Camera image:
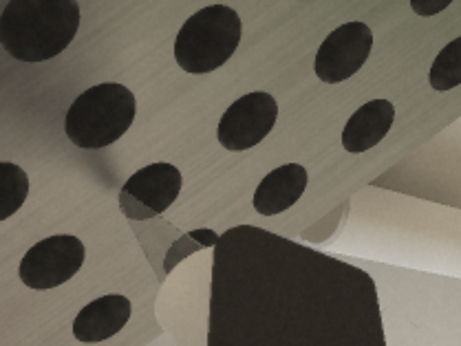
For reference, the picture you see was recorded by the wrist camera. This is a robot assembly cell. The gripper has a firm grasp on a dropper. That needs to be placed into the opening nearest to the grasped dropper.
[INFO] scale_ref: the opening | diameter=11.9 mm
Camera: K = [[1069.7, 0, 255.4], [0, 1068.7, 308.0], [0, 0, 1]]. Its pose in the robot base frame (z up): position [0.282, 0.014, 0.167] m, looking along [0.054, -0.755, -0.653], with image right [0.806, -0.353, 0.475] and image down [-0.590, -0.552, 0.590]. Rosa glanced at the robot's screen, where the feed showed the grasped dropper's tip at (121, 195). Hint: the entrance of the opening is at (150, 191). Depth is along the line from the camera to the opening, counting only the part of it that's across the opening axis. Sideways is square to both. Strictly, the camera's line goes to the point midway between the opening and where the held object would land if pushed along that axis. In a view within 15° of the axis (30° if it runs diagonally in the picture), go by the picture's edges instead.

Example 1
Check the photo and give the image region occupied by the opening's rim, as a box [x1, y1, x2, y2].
[118, 162, 181, 219]
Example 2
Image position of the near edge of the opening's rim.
(136, 171)
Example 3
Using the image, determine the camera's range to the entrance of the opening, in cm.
18.1 cm
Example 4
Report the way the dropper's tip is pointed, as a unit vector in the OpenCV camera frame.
[-0.55, -0.61, 0.57]
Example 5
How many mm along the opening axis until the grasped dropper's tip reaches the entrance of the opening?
1.5 mm
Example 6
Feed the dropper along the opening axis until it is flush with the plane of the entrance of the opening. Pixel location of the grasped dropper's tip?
(117, 190)
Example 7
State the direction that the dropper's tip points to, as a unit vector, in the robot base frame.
[-0.05, 0.10, -0.99]
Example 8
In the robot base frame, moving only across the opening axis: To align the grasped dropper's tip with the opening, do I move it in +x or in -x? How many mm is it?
+x, 4.4 mm
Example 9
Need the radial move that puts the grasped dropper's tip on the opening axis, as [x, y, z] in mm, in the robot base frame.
[4.4, -4.9, -0.6]
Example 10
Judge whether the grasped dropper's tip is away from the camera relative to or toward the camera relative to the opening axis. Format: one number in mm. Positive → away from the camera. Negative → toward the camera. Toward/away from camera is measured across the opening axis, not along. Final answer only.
-5.1
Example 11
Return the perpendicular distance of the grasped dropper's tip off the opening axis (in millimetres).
6.6 mm
